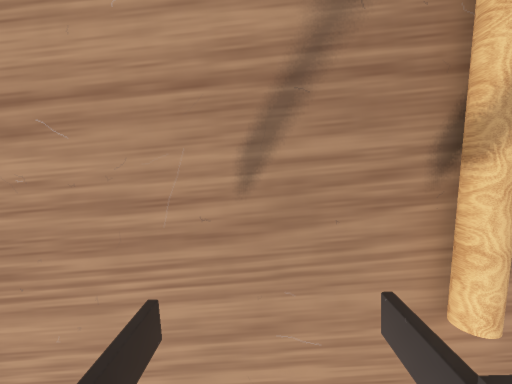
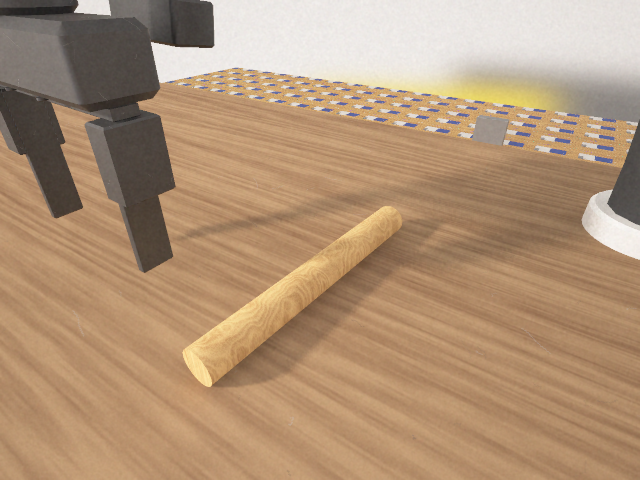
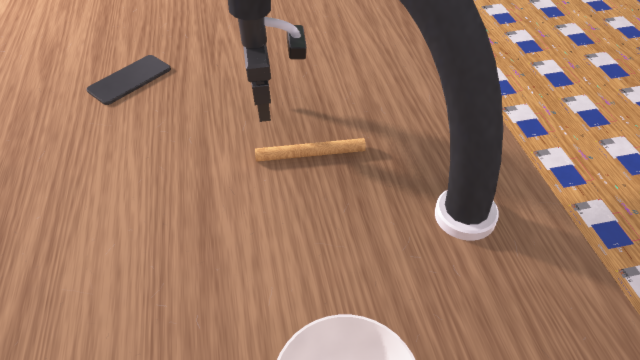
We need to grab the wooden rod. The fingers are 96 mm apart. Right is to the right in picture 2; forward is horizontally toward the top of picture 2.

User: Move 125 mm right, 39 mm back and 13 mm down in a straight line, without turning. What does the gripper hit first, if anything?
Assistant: Nothing
